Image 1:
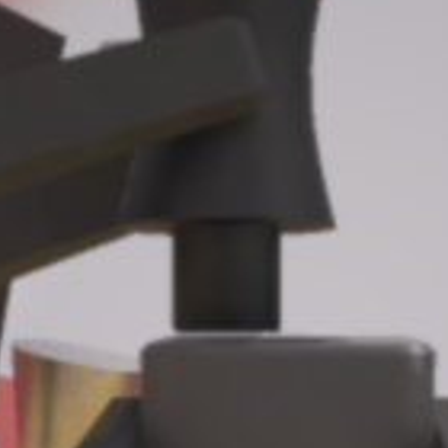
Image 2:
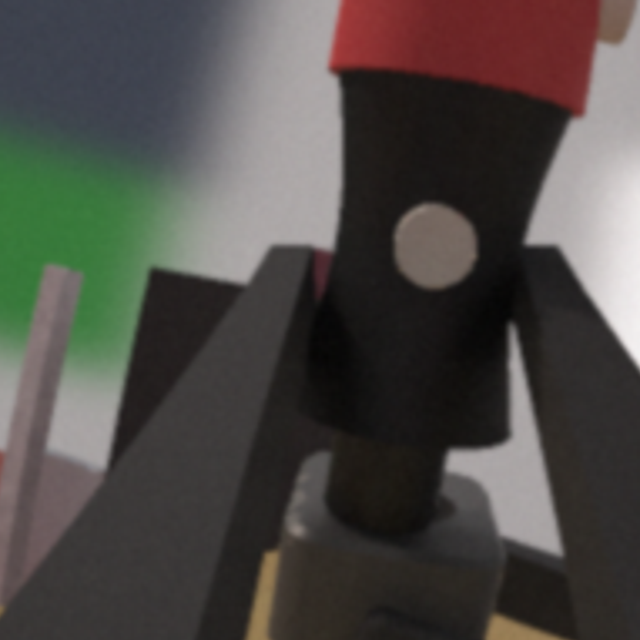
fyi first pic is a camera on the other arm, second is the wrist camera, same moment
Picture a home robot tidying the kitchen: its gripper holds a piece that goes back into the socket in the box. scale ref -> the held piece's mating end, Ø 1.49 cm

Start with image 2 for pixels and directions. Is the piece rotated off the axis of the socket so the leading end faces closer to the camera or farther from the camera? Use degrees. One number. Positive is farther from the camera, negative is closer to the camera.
0
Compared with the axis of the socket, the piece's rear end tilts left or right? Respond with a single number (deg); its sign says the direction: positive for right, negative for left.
0
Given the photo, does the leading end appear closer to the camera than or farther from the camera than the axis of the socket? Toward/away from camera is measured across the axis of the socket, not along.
Closer
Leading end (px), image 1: (226, 332)
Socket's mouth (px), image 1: (292, 339)
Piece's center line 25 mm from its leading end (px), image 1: (226, 149)
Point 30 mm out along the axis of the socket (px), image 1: (292, 113)
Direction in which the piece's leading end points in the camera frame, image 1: [0.00, 0.99, 0.13]
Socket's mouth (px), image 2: (405, 500)
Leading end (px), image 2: (378, 512)
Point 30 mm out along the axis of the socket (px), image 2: (445, 293)
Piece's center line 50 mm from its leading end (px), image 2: (448, 133)
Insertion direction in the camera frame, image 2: [-0.18, 0.98, 0.06]
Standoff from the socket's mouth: 0.8 mm
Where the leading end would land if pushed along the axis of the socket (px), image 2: (377, 518)
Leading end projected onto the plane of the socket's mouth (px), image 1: (226, 338)
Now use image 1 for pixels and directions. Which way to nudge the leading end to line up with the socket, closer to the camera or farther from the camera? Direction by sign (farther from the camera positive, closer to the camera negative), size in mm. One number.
-4.1
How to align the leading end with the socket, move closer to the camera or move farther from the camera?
Closer
